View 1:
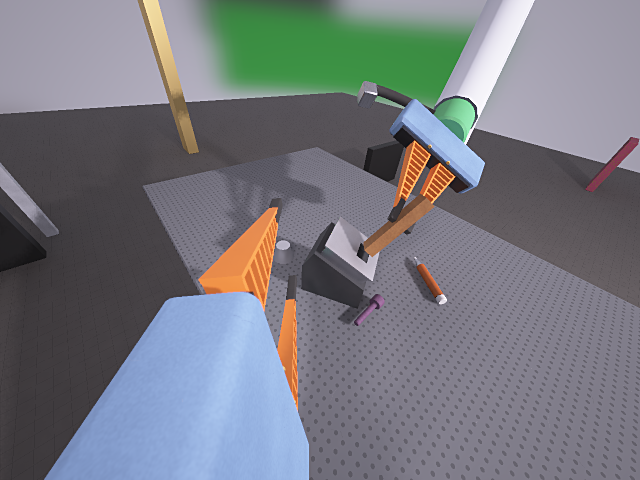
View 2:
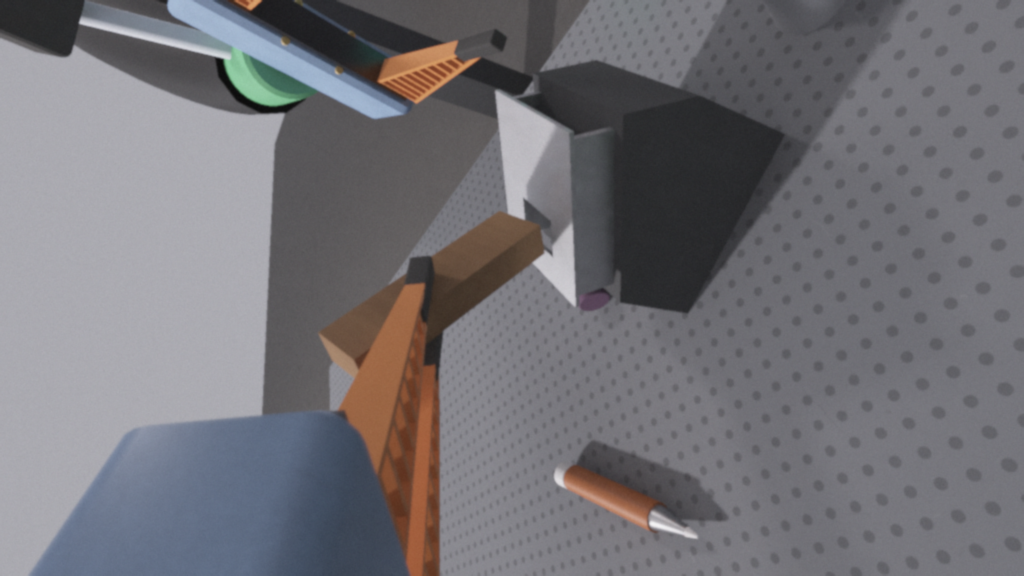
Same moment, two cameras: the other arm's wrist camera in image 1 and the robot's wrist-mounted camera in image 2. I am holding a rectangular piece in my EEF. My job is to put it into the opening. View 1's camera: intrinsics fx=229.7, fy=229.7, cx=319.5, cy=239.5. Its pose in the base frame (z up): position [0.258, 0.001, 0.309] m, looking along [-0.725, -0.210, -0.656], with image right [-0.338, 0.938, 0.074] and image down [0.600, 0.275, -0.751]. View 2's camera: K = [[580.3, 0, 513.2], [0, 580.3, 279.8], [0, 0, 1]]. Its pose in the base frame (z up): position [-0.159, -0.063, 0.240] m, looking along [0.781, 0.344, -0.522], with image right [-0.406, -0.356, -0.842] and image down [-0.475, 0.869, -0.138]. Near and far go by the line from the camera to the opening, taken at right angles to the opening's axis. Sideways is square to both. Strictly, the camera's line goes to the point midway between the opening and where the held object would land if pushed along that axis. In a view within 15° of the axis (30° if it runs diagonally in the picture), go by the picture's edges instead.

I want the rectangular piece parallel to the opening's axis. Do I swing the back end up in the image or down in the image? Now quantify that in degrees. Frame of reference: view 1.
Down, 2°

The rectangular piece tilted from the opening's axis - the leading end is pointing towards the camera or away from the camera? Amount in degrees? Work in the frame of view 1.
Towards, 22°
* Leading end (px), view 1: (367, 249)
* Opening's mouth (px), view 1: (363, 252)
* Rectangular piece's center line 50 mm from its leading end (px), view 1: (399, 223)
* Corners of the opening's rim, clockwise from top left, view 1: (360, 242), (370, 250), (366, 263), (356, 255)
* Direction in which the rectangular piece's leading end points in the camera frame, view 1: [-0.68, 0.64, 0.35]
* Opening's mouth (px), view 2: (537, 226)
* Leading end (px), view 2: (521, 231)
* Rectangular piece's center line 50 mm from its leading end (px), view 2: (429, 297)
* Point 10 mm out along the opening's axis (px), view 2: (515, 233)
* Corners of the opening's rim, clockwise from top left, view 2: (522, 196), (551, 221), (553, 258), (525, 231)
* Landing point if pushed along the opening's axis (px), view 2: (537, 226)
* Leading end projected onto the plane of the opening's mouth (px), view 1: (363, 252)
